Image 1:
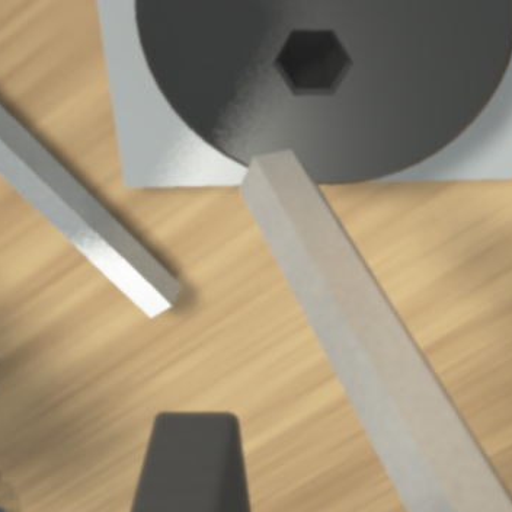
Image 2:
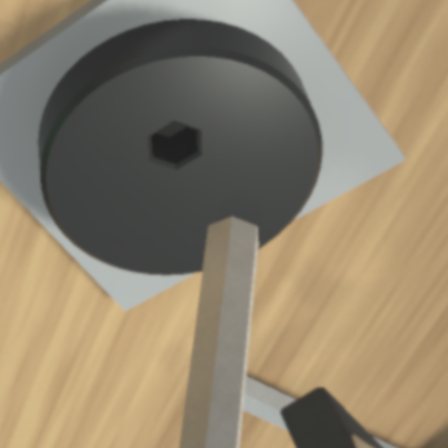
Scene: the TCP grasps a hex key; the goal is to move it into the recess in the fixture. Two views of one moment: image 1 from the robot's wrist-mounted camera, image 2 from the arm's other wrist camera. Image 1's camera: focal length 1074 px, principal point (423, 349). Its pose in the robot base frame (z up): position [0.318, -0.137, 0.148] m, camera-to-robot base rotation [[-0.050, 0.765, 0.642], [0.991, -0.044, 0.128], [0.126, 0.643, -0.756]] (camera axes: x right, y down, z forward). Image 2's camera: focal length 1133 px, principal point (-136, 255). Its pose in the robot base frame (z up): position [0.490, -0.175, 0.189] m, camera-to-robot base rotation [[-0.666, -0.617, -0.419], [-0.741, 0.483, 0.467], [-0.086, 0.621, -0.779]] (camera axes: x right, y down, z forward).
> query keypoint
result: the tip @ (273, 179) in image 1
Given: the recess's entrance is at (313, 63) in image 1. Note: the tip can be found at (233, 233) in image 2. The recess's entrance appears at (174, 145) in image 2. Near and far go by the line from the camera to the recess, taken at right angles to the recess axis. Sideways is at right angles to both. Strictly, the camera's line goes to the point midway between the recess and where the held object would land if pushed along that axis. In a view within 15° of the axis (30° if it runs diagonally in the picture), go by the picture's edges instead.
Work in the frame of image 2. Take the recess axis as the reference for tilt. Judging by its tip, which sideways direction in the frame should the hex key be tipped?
Left
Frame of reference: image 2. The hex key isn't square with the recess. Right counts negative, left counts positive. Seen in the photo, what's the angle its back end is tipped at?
14.6°
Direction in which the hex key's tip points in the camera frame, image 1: [-0.39, -0.61, 0.69]
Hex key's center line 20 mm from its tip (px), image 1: (333, 283)
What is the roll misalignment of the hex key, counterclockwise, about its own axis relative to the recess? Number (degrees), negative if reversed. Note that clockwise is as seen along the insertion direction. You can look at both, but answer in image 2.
2.1
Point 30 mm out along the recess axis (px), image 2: (199, 250)
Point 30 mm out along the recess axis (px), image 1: (326, 183)
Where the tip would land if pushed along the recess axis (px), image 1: (268, 60)
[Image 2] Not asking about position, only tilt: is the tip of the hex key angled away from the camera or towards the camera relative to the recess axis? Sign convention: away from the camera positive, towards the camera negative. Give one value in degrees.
-5.2
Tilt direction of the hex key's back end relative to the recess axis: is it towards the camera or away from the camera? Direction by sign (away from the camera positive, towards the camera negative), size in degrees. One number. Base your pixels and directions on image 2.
5.2
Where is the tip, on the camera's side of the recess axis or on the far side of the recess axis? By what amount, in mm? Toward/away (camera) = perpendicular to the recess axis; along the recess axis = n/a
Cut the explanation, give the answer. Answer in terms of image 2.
2 mm to the camera's side
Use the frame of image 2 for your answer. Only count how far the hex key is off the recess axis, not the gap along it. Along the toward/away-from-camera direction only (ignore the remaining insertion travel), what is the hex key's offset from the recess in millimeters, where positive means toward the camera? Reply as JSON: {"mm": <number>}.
{"mm": 2}
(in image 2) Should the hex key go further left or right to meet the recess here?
left
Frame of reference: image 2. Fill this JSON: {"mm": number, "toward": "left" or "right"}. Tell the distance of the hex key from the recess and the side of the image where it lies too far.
{"mm": 6, "toward": "right"}
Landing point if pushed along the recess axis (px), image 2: (205, 130)
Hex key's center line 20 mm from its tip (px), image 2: (222, 332)
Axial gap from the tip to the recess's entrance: 30 mm
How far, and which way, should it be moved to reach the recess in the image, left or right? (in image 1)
6 mm right
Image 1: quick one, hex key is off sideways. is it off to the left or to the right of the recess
to the left
